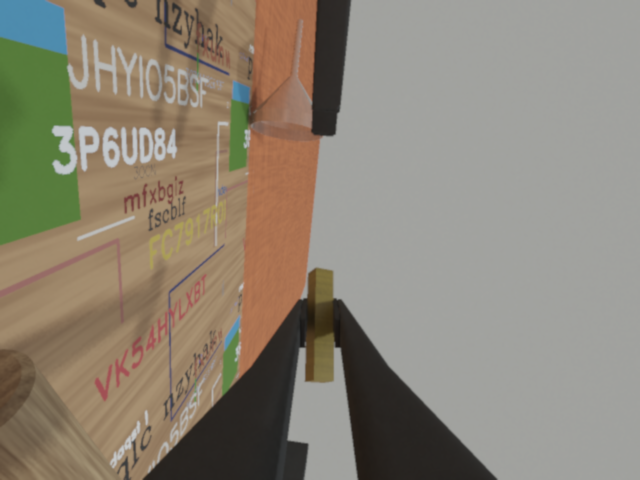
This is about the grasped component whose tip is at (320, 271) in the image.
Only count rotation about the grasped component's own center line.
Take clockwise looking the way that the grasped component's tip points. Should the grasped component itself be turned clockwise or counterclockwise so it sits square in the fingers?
Counterclockwise
